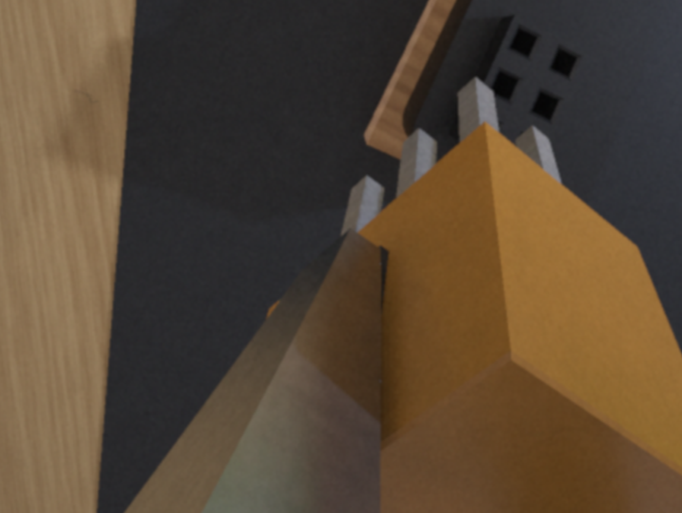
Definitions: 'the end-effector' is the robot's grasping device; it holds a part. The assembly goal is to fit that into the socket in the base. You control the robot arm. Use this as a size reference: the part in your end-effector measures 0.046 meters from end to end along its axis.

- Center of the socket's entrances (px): (526, 95)
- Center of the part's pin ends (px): (448, 164)
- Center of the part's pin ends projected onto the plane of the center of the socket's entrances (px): (409, 122)
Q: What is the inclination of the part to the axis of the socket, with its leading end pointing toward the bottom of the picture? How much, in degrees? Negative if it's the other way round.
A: -26
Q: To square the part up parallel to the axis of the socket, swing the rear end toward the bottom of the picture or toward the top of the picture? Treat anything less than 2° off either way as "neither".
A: Up
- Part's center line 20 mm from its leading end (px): (449, 272)
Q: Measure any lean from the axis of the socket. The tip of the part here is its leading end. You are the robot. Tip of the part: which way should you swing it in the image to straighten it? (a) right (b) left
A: b
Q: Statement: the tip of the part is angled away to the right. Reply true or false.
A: true
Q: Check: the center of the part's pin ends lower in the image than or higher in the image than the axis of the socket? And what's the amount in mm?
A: Lower, 6 mm
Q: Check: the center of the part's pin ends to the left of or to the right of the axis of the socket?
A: Left
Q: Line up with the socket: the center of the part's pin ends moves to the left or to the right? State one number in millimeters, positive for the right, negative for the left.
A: 29
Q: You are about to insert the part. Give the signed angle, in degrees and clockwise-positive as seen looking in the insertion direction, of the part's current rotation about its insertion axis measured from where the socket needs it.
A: +15°
